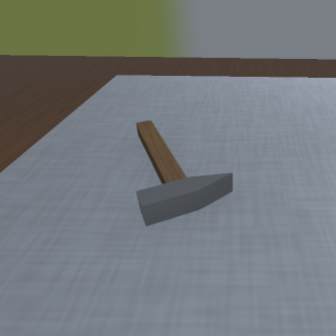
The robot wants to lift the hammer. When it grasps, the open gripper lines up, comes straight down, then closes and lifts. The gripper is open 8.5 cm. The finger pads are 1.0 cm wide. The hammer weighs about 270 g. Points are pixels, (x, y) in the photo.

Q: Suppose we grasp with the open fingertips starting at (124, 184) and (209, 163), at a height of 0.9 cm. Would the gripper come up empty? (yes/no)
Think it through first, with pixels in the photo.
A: Way in: clear.
The fingers overlap it by 0.7 cm from their tips.
Width at the pads: 1.9 cm
Once gripped, the pads press on it head-on.
Weight: about 270 g
Center of mass: (177, 191), 3.4 cm horizontally from the middle of where it's gripped
The pads can hold that.
Answer: no
